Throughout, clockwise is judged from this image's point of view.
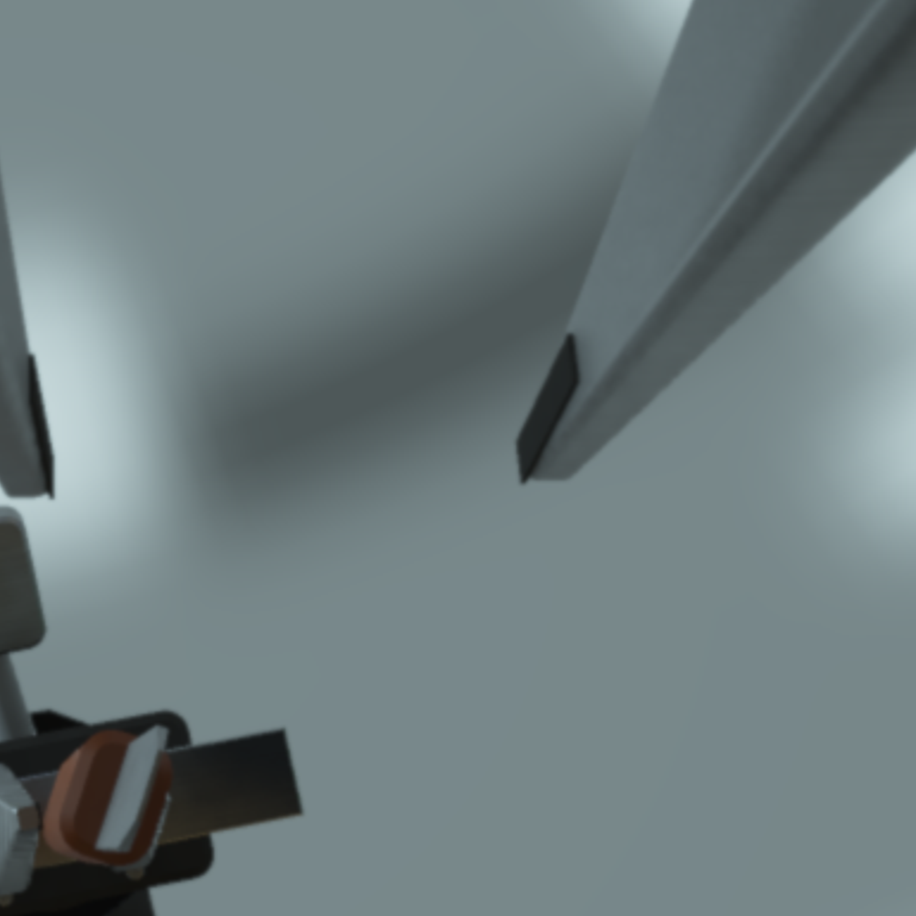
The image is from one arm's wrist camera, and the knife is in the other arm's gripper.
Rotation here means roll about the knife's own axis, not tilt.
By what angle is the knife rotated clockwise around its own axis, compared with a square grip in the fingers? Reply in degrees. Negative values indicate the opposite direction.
+30
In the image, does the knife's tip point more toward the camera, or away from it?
toward
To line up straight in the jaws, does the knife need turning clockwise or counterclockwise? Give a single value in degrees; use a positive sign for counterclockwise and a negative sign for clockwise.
+30
